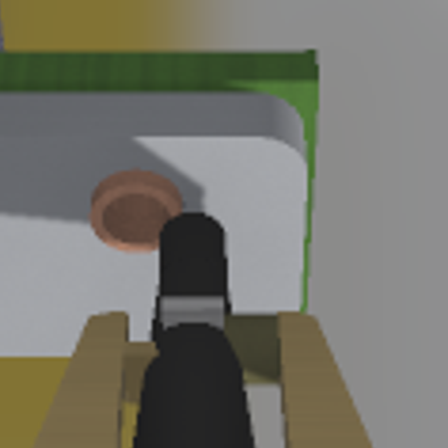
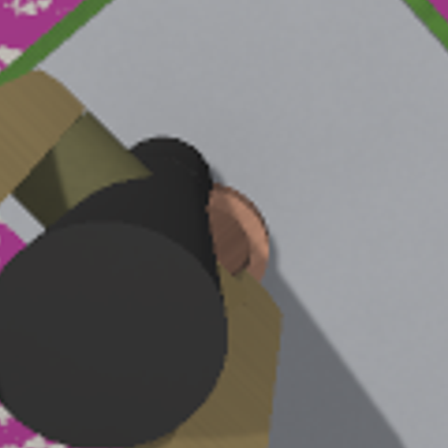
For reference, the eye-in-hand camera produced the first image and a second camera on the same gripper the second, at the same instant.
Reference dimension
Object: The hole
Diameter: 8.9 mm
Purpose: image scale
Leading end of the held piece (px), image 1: (192, 235)
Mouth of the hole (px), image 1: (136, 219)
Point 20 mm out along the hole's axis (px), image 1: (130, 333)
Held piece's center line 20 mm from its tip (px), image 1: (193, 350)
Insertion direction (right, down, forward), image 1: [0.01, -0.62, 0.78]
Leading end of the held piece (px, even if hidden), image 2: (163, 182)
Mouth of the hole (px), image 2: (201, 252)
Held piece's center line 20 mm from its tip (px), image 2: (140, 242)
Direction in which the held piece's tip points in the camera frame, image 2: [-0.19, -0.19, 0.96]
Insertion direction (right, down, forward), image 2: [-0.20, -0.19, 0.96]
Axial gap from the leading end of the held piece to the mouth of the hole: 0.6 mm
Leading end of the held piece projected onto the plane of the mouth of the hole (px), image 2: (164, 180)
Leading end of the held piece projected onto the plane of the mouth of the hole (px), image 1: (192, 231)
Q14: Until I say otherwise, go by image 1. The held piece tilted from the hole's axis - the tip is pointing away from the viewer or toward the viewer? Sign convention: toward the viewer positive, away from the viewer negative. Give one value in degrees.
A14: 0.0
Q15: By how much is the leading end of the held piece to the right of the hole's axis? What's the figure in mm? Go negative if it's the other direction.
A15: 7.4
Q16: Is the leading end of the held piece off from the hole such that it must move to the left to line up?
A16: Yes
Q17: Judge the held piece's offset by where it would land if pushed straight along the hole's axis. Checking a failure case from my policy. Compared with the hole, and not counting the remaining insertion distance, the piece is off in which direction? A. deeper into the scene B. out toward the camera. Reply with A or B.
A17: A
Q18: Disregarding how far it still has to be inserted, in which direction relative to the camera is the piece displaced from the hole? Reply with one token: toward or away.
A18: away
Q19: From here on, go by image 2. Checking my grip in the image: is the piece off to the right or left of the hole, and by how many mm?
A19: Left, 4.9 mm
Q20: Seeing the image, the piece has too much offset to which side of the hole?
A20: The left
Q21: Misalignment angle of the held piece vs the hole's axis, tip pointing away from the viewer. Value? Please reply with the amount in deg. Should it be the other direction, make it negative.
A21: 0.2
